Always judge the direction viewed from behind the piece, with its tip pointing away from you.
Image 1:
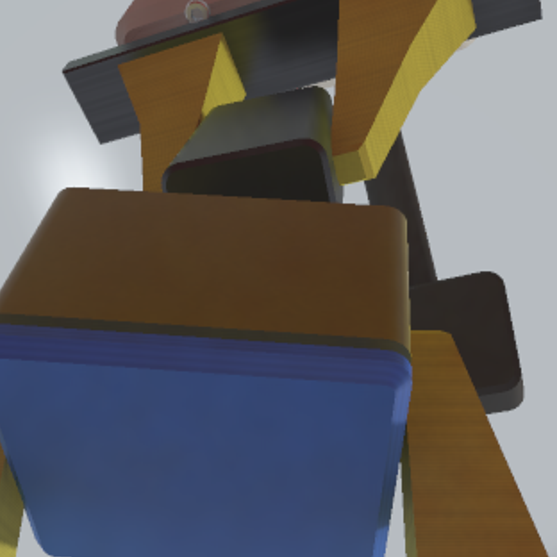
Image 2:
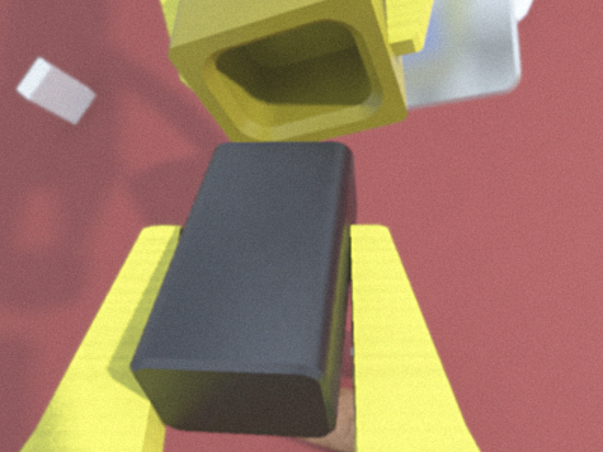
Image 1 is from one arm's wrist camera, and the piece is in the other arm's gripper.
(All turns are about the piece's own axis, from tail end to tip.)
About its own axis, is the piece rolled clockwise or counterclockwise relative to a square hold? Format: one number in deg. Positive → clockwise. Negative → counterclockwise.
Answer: -5
